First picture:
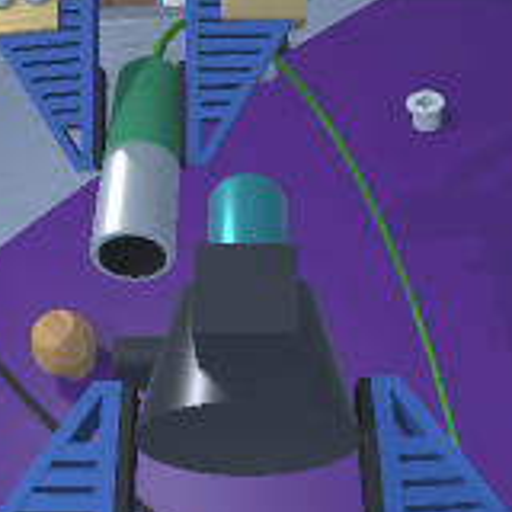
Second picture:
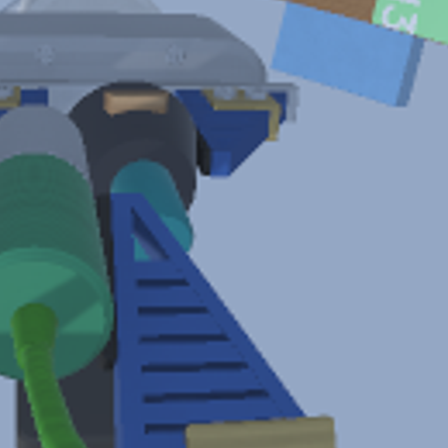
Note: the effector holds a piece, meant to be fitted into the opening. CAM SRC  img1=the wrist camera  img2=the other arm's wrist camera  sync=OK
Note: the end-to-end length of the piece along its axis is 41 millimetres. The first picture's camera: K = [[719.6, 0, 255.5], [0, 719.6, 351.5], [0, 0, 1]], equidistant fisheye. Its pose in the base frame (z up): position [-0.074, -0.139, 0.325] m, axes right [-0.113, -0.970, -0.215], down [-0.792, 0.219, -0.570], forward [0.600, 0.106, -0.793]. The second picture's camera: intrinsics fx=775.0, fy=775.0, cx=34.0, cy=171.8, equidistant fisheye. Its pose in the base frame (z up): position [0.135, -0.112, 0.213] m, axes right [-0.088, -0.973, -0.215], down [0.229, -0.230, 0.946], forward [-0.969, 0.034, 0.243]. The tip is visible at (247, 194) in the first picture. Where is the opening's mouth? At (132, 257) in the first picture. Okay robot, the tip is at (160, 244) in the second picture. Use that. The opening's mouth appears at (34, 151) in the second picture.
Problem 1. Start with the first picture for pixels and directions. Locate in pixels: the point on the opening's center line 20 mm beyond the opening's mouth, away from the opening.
(123, 354)
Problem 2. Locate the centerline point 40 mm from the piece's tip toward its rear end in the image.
(247, 434)
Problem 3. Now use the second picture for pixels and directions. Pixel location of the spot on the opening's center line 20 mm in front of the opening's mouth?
(34, 115)
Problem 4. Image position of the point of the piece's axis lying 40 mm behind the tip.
(129, 150)
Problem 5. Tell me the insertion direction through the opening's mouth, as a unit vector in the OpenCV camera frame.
[0.00, 0.35, -0.94]
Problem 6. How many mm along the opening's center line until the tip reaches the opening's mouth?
0.5 mm
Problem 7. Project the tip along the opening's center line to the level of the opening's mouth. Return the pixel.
(160, 245)
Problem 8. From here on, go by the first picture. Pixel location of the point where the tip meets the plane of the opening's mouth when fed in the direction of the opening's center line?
(247, 192)
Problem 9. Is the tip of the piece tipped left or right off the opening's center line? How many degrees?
right, 1 degree
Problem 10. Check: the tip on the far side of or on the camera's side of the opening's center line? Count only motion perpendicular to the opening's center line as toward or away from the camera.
camera's side
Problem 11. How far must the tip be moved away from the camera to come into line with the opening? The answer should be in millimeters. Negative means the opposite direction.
18.3
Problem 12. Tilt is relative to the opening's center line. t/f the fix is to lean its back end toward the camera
true
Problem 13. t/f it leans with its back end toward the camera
false
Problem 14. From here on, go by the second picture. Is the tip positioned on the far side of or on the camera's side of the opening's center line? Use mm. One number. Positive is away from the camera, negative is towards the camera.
20.3
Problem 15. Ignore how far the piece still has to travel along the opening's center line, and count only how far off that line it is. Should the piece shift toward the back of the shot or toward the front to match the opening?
Toward the front
